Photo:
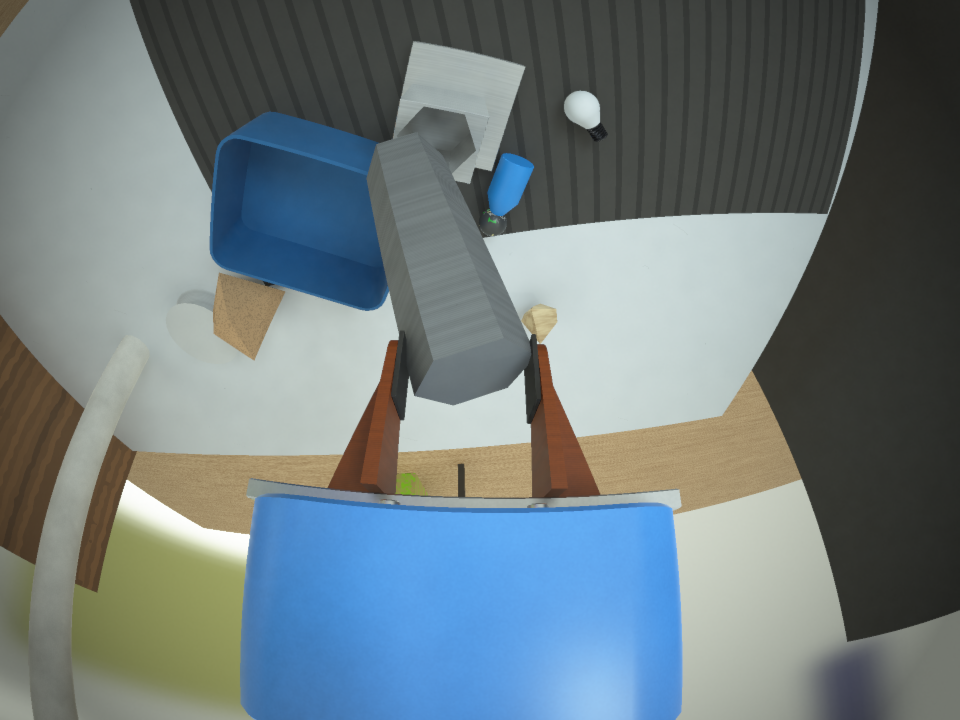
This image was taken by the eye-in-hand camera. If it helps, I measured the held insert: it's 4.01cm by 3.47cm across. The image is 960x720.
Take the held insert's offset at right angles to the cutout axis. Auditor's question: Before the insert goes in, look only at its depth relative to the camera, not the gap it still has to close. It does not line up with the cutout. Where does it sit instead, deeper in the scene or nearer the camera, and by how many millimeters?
Deeper in the scene, 11.0 mm
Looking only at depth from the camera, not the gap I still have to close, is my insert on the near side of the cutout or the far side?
It's on the far side.
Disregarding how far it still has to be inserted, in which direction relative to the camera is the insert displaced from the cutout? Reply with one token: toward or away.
away
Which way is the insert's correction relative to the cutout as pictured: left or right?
Right
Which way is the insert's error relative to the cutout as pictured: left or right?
Left
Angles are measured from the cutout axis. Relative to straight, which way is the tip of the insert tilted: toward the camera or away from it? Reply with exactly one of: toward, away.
toward
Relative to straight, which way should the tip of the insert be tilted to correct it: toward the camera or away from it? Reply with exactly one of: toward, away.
away
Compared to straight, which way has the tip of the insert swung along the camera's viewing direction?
Toward the camera
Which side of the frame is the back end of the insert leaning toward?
Right
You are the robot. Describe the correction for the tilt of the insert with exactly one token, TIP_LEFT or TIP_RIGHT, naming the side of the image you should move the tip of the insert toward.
TIP_RIGHT
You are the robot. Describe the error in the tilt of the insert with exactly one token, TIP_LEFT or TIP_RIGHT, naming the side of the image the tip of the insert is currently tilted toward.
TIP_LEFT
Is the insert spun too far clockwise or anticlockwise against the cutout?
anticlockwise
